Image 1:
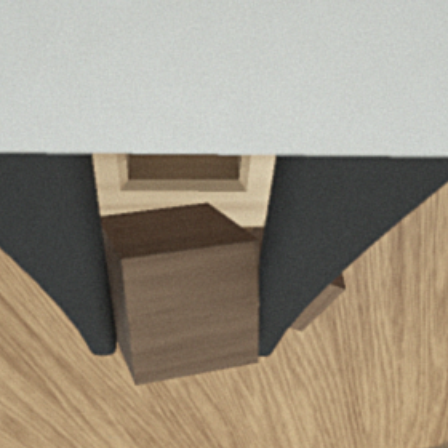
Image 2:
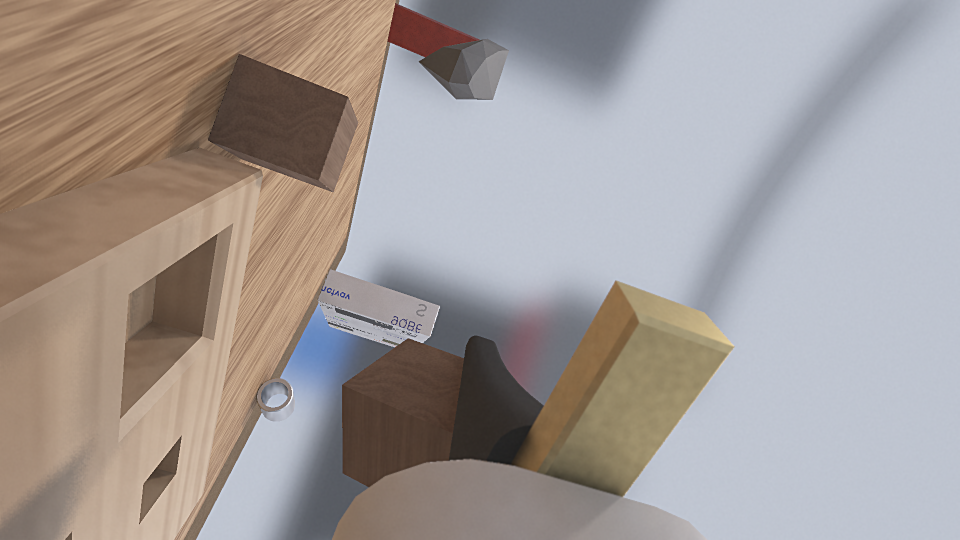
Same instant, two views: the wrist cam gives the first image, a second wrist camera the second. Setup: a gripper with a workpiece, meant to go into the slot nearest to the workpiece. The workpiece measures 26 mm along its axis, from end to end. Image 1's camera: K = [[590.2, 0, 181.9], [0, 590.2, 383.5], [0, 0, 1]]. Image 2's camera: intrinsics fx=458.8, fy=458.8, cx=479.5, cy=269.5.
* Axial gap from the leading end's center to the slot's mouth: 41.6 mm
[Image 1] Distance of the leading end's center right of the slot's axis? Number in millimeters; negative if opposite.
-5.3
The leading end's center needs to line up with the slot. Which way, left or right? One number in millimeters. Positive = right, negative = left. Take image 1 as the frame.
5.3
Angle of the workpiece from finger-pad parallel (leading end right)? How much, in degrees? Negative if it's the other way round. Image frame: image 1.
-15
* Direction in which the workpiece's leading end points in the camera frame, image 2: [-0.89, -0.24, 0.38]
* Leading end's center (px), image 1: (157, 264)
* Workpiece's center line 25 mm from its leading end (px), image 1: (193, 312)
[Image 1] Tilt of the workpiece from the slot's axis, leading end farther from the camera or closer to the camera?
Farther
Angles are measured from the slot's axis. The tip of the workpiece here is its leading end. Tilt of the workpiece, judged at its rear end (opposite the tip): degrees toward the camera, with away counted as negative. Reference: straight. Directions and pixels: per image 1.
28°
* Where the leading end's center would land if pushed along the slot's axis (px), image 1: (161, 134)
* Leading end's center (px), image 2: (376, 401)
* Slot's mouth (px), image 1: (183, 134)
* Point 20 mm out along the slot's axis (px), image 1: (183, 191)
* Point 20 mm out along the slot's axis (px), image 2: (281, 353)
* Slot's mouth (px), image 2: (181, 322)
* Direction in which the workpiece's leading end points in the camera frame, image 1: [-0.27, -0.48, 0.84]
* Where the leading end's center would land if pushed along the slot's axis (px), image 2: (178, 343)
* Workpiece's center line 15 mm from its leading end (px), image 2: (435, 427)
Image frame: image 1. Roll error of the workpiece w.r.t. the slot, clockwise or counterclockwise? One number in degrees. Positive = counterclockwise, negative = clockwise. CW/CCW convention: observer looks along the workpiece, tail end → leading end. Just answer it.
0
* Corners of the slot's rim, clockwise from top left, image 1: (117, 74), (250, 75), (239, 185), (127, 185)
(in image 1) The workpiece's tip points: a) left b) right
a
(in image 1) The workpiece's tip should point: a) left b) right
b
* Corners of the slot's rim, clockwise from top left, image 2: (136, 298), (227, 234), (210, 338), (126, 426)
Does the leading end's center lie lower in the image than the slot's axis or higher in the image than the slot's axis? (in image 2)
Lower
